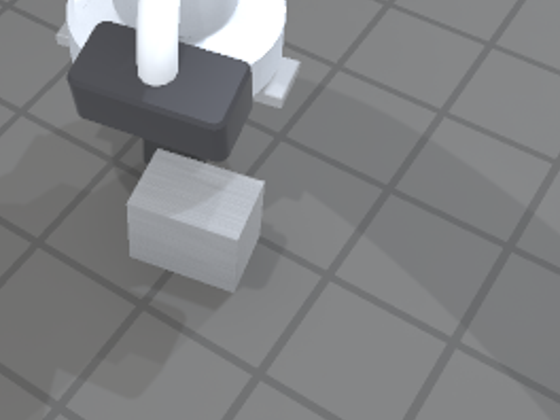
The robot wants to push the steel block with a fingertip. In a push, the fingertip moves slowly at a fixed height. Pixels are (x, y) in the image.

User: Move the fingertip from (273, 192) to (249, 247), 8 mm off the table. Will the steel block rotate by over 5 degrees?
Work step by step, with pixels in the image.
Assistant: In the image, it goes mostly down.
The center of mass is at (195, 220). Projected to the push's height, it's at (195, 234).
The push's line passes right of the center of mass.
Pushing down, right of the center of mass, turns it clockwise.
Answer: Yes.
